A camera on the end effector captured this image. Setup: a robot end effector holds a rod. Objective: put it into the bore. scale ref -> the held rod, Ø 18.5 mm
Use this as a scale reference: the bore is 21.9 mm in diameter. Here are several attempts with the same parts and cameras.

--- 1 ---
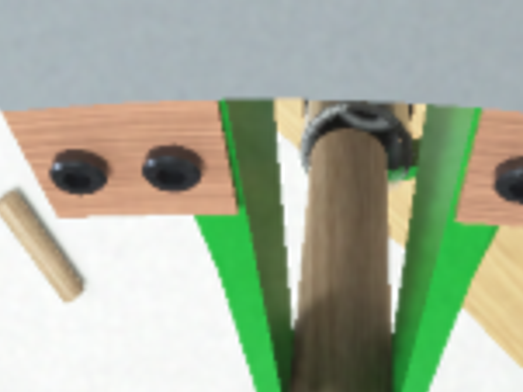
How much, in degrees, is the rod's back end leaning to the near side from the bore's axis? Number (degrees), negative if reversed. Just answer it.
-8

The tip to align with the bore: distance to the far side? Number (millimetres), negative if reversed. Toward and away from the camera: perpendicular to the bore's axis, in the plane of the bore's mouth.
-0.4
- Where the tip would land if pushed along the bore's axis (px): (348,155)

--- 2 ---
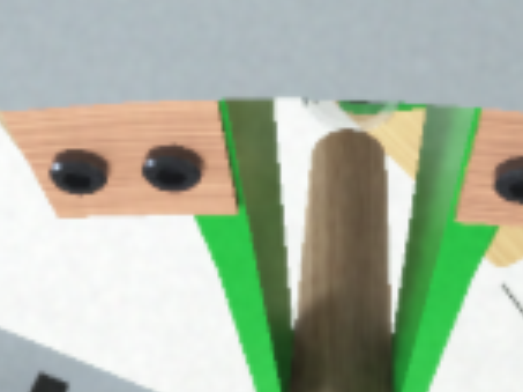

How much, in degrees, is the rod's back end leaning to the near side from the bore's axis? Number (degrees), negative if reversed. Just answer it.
0

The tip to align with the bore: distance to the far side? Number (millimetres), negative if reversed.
0.0
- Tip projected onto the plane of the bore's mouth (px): (350,92)

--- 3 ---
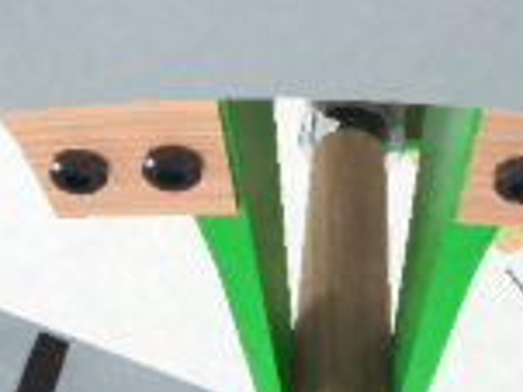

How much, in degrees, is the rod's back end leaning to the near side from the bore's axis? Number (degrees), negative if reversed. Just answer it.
4

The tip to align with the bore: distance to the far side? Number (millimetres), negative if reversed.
5.5
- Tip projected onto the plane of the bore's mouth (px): (349,126)

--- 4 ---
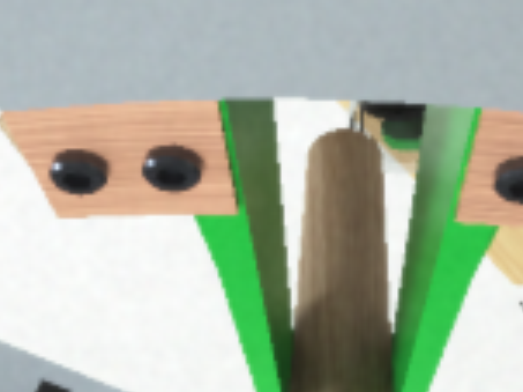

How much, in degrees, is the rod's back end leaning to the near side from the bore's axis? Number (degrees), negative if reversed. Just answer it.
0

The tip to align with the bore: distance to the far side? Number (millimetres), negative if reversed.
2.6
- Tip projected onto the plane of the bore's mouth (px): (345,124)
